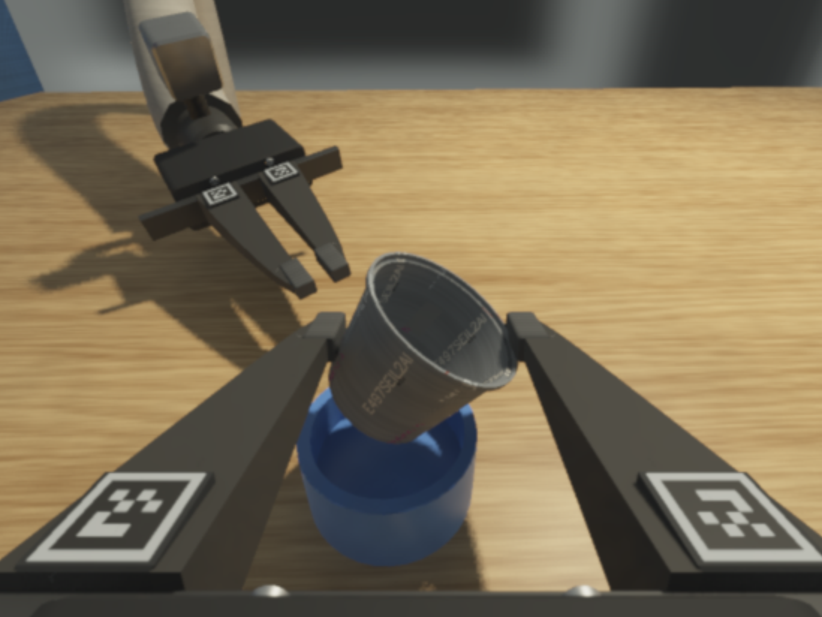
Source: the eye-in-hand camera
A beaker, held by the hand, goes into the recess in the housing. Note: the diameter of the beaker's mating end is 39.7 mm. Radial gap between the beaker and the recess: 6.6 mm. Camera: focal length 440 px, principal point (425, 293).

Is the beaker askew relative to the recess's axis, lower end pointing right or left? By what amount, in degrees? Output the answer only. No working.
Left, 33 degrees
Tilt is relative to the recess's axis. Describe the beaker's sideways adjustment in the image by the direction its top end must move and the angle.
Left, 33°
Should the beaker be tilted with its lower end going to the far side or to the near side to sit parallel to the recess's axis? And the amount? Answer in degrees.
Near side, 5 degrees
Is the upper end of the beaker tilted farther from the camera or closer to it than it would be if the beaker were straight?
closer
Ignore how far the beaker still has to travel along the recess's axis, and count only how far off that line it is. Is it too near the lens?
No
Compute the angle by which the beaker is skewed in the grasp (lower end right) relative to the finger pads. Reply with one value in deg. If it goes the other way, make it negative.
-33
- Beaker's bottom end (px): (381, 391)
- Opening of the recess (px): (388, 427)
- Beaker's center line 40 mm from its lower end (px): (447, 313)
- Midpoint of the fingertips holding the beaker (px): (425, 323)
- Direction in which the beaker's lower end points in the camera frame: [-0.55, 0.69, 0.47]
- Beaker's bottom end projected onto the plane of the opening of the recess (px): (382, 413)
